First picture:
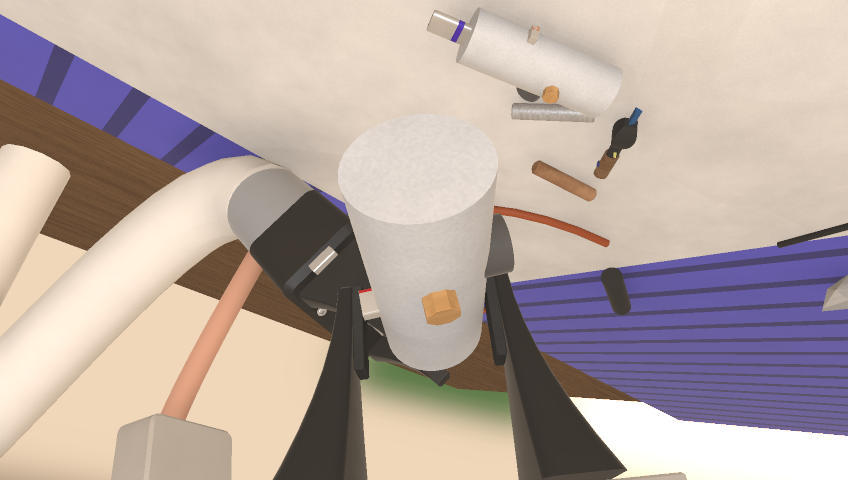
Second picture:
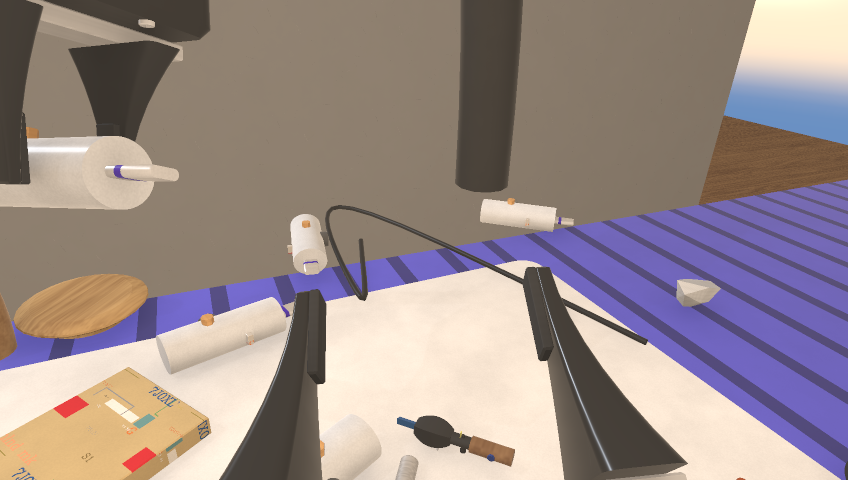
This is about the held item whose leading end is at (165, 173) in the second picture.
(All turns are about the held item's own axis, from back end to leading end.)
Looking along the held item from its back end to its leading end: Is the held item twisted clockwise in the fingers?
no

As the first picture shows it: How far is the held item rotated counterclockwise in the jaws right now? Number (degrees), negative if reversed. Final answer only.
8

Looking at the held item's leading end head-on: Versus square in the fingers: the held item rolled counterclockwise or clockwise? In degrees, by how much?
clockwise, 8 degrees

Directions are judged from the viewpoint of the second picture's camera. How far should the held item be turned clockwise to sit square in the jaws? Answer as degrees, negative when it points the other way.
-8
